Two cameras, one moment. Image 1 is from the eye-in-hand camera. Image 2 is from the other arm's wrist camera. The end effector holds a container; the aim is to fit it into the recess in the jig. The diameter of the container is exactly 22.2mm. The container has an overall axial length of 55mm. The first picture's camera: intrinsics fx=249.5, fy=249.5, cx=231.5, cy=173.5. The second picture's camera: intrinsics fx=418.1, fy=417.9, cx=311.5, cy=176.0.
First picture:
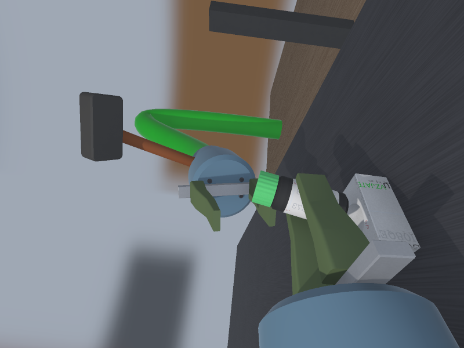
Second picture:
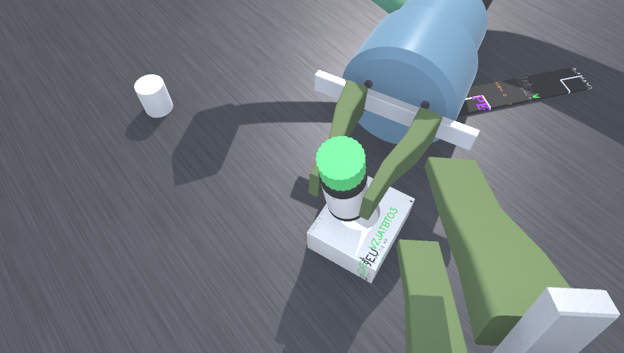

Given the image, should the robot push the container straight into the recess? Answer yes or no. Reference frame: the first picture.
No. Tilt the container's tail end 10° toward the bottom of the picture and 5° to the near side, pivoting on its leading end. Shift the container 6.1 mm toward the bottom of the picture and 2.1 mm to the far side. Then push it straight in.

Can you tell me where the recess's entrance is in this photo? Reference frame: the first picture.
(353, 222)

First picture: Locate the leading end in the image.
(341, 211)

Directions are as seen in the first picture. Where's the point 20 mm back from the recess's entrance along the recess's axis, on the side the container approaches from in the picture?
(321, 218)

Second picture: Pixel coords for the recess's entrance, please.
(358, 210)

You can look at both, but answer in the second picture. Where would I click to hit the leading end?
(347, 203)

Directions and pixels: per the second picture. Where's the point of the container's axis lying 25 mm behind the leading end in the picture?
(345, 185)

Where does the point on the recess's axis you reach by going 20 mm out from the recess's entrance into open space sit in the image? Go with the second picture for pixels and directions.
(361, 192)

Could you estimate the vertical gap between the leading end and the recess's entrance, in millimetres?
8.7

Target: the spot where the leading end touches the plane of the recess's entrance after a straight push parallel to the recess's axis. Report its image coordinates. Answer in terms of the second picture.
(346, 210)

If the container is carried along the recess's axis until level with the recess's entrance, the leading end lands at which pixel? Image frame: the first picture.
(355, 213)

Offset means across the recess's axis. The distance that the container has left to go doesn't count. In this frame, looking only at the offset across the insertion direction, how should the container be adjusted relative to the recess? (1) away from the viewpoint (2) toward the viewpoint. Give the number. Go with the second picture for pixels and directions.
1

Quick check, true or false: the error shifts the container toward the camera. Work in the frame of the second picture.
True

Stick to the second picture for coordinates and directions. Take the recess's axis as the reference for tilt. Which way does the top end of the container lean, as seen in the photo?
Left
